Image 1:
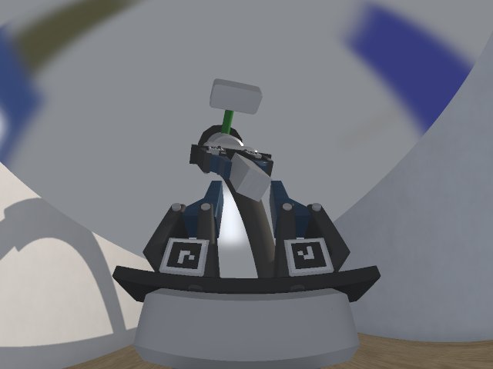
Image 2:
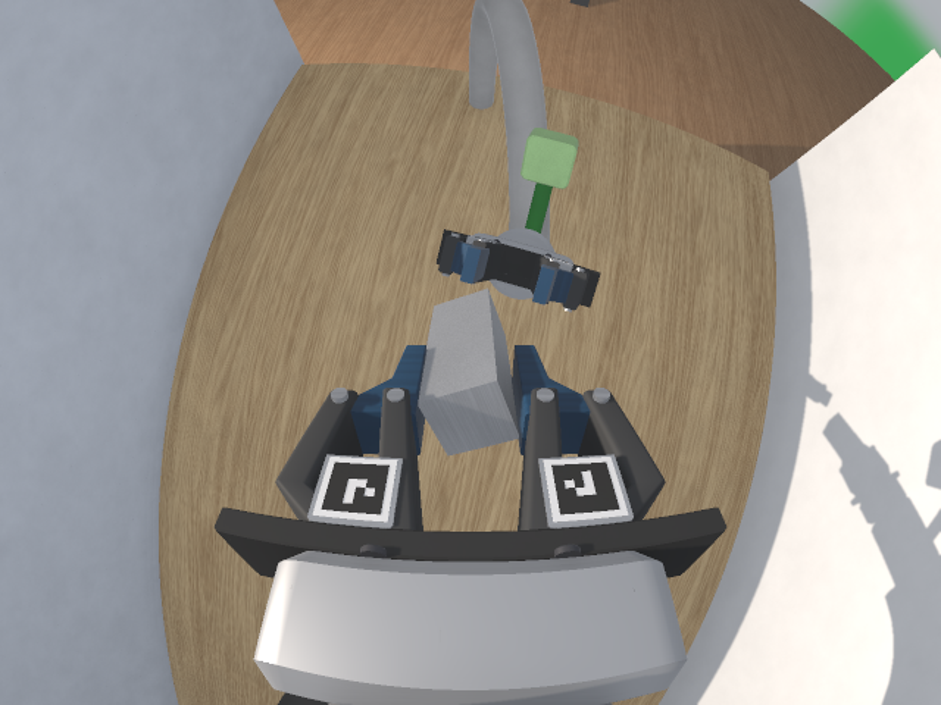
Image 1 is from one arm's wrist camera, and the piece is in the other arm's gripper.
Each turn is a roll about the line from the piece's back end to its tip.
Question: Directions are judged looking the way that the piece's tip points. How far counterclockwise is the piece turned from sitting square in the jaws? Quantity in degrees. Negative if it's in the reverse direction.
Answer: 20
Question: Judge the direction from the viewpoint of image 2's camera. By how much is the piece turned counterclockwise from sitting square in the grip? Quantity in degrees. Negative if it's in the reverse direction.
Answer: 20
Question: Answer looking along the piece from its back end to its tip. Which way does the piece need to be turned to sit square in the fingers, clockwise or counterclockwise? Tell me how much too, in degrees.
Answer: Clockwise, 20 deg
